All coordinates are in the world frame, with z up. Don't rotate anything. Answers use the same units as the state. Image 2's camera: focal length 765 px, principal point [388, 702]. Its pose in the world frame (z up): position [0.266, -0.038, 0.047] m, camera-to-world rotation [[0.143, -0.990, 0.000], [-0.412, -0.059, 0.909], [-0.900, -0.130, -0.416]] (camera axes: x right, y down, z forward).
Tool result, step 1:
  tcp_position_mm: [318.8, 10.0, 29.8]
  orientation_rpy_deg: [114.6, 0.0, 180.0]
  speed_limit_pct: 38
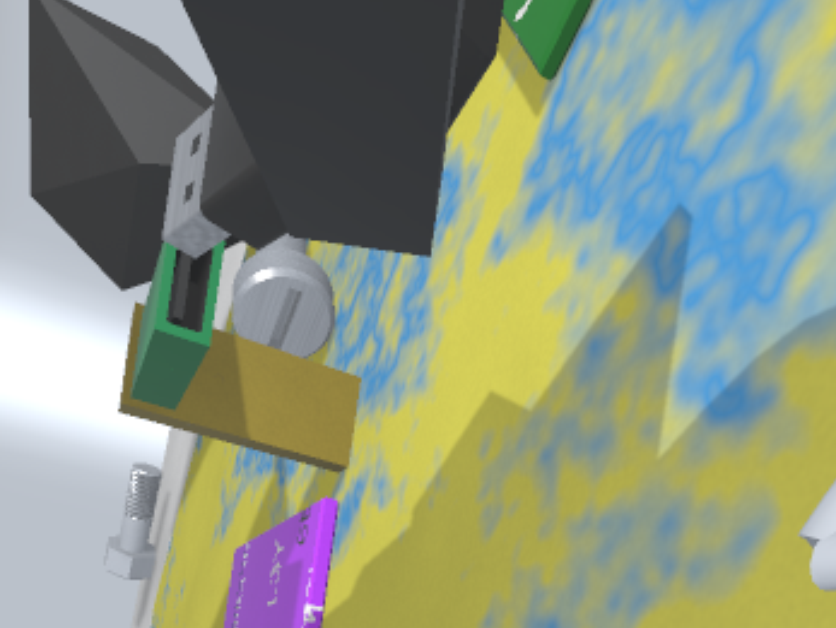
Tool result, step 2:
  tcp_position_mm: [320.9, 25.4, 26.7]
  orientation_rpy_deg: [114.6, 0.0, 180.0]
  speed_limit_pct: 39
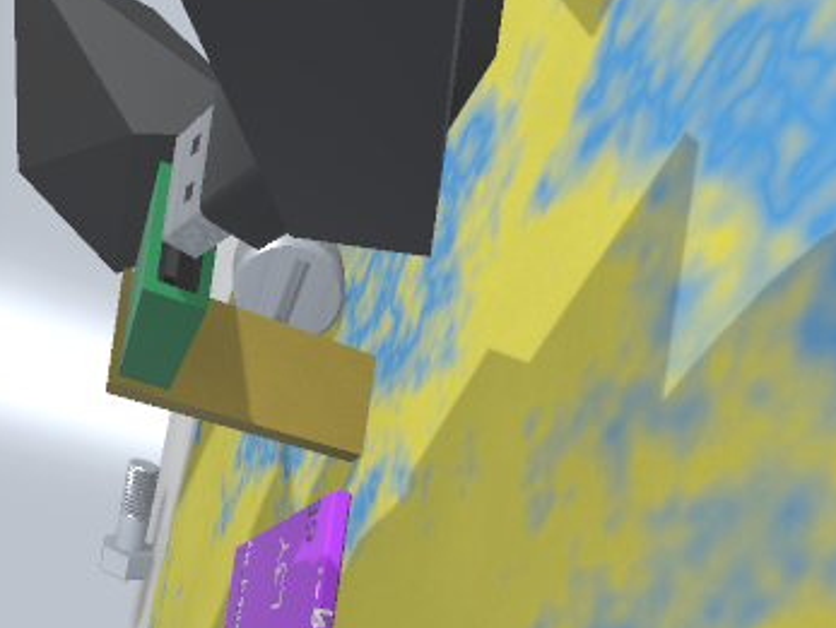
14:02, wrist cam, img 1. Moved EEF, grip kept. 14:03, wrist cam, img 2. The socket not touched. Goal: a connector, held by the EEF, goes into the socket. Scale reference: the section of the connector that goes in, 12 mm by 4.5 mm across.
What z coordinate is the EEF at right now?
26.7 mm
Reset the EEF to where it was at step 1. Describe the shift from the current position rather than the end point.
[-2.1, -15.4, 3.1]
